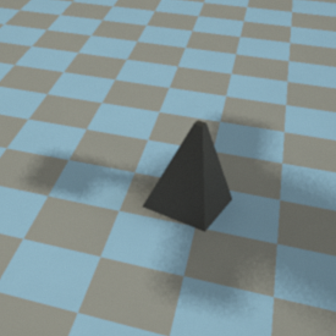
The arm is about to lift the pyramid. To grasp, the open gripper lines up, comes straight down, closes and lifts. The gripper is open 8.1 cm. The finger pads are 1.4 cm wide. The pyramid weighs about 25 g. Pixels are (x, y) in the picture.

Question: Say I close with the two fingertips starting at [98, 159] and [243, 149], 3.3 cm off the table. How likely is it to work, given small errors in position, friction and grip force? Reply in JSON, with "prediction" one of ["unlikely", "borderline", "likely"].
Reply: {"prediction": "likely"}
